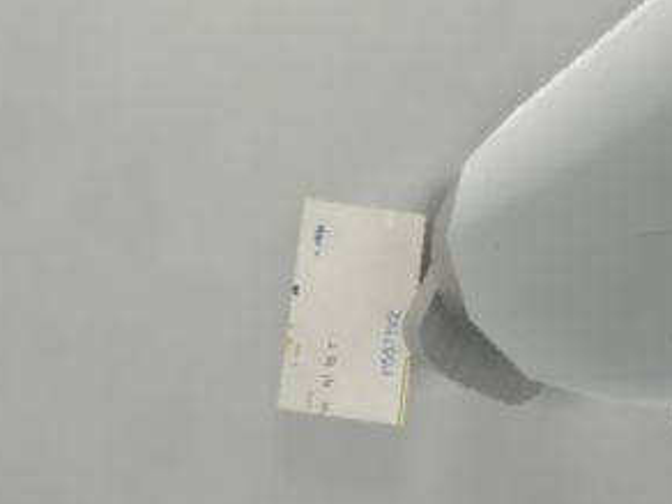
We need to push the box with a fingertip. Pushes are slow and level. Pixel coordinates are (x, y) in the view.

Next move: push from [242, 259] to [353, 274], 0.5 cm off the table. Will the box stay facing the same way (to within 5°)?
No

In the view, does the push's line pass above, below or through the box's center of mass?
Above it

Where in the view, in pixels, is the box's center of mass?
[351, 309]
